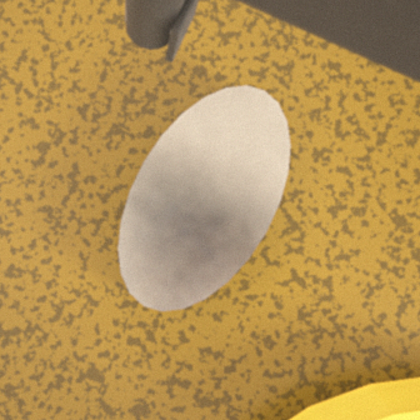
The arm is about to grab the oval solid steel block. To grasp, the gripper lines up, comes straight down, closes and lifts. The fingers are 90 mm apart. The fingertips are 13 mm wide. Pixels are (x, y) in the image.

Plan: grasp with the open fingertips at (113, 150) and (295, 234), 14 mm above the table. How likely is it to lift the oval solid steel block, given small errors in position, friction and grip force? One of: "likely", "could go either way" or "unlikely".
likely
